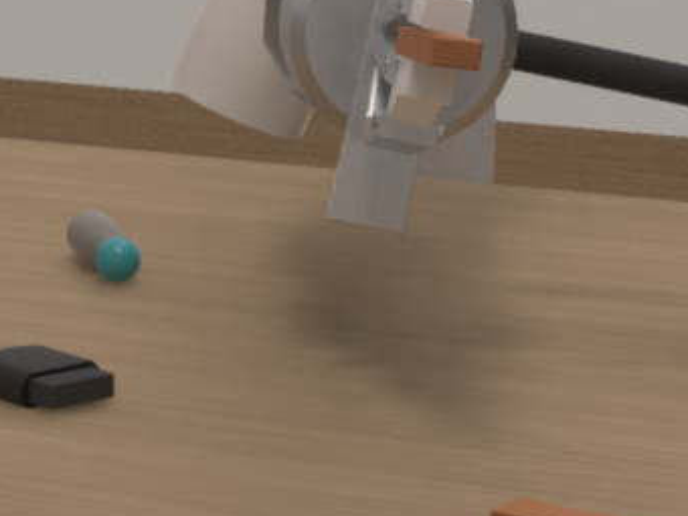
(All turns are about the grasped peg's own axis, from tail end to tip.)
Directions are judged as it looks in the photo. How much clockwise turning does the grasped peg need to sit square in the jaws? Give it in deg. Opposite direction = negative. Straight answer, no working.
6
